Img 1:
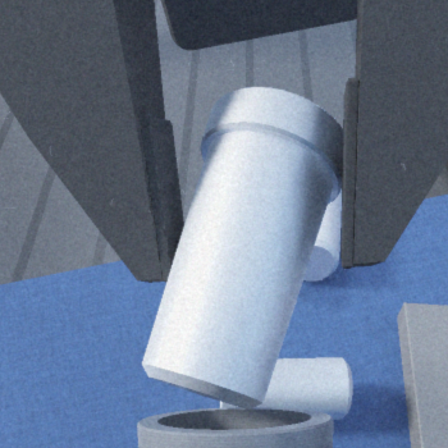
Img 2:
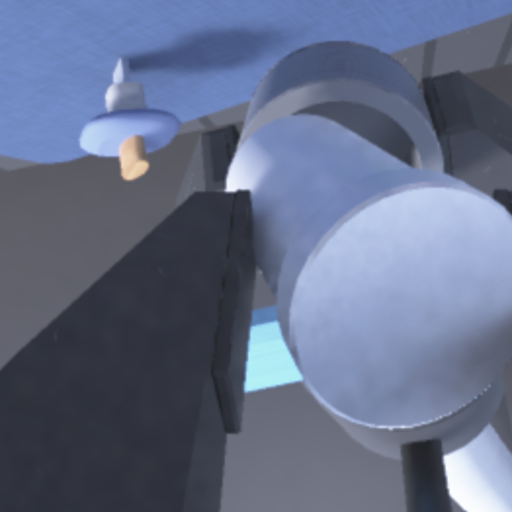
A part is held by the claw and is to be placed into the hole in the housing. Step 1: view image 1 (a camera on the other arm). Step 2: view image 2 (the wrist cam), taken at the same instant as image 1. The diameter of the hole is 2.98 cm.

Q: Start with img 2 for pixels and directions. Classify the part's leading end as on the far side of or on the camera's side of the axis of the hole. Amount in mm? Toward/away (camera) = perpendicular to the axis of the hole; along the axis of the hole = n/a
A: 1.1 mm to the camera's side
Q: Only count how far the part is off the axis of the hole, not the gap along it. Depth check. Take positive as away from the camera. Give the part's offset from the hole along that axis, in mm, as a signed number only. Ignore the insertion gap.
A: -1.1
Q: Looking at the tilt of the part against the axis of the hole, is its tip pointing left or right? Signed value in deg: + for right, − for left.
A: -17
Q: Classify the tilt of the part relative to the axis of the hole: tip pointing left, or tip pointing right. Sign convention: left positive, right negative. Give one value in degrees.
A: 17
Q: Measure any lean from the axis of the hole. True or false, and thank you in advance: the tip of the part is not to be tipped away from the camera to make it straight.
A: True
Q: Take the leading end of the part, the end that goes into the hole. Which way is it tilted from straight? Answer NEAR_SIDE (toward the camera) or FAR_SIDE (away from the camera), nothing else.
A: FAR_SIDE
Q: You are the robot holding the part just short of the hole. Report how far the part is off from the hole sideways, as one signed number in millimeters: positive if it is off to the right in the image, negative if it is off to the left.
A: -7.1 mm
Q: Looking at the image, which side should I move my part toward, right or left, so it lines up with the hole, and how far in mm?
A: Right, 7.1 mm
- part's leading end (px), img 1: (199, 393)
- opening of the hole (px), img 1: (234, 417)
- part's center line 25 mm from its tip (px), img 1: (238, 271)
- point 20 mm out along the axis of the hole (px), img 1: (231, 311)
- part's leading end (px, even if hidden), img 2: (297, 184)
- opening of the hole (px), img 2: (338, 179)
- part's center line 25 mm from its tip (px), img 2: (343, 232)
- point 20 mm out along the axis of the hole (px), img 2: (339, 239)
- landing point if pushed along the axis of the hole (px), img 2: (298, 172)
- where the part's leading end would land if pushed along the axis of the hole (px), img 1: (200, 416)
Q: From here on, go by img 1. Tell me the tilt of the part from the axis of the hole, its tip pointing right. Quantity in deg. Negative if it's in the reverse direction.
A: -20
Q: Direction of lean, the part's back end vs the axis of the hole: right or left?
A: right
